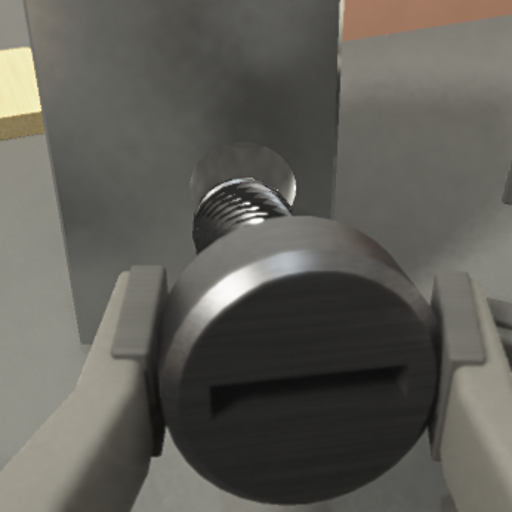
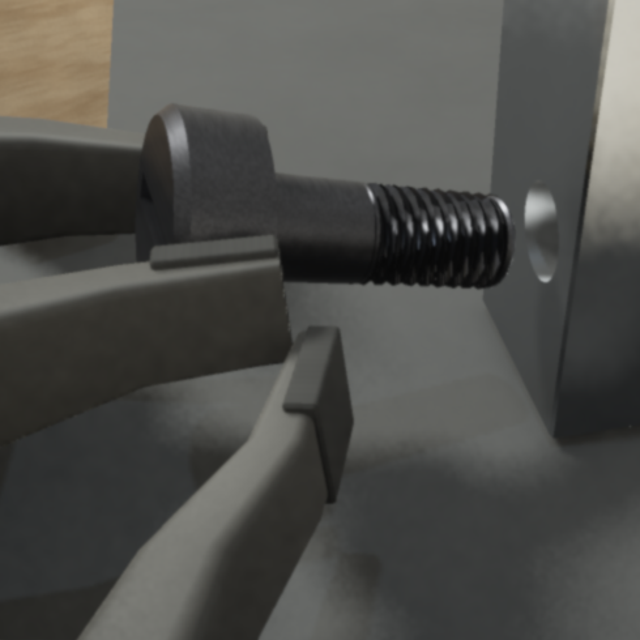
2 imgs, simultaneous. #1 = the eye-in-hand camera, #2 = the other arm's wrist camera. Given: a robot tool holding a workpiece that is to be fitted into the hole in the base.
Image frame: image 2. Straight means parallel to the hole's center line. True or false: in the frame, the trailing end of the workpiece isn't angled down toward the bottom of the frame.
True
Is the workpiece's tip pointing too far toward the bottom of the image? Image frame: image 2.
Yes
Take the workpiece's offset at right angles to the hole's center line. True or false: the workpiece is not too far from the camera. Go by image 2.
False
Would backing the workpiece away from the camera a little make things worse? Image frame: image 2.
Yes
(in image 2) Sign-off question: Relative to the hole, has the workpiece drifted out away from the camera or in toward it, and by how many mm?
Out away from the camera, 0.8 mm
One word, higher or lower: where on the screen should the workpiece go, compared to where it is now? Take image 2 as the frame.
higher
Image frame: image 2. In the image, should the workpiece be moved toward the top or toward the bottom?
Top
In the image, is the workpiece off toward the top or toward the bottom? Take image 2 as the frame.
Bottom
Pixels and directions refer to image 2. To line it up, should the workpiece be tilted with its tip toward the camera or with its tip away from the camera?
Tilt it 16° with its tip toward the camera.
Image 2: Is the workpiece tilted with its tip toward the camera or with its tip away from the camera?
It's tilted 16° with its tip away from the camera.
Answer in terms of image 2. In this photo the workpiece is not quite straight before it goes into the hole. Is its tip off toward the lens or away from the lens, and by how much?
Away from the lens, 16°
